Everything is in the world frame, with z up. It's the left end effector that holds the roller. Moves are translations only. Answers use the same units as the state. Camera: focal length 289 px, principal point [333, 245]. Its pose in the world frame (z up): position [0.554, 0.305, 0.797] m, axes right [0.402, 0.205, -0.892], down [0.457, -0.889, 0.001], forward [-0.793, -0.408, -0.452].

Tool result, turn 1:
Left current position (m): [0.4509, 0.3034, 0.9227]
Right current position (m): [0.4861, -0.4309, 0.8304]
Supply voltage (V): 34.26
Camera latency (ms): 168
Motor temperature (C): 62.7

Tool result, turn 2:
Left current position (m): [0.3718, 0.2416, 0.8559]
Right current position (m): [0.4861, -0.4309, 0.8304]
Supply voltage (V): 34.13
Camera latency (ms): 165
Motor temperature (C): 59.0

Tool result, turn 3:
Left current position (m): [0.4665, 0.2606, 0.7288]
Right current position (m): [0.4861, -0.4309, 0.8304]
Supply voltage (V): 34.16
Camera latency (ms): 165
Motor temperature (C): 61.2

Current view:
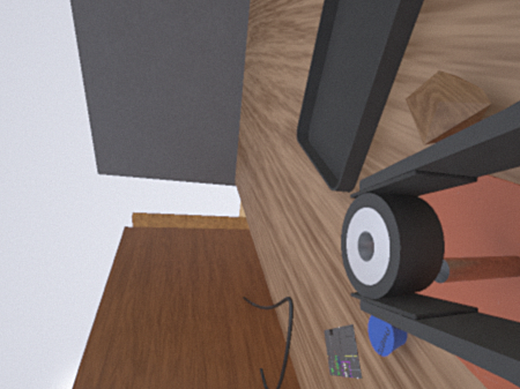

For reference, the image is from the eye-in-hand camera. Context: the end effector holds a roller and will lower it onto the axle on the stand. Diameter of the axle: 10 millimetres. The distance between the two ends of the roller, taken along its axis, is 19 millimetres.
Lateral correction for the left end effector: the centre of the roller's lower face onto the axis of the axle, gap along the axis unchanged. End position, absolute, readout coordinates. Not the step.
[0.4752, 0.2534, 0.7288]
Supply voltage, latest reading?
34.16 V
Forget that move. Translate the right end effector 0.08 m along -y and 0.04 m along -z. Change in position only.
[0.0000, -0.0800, -0.0400]
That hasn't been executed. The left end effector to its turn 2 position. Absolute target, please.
[0.3718, 0.2416, 0.8559]
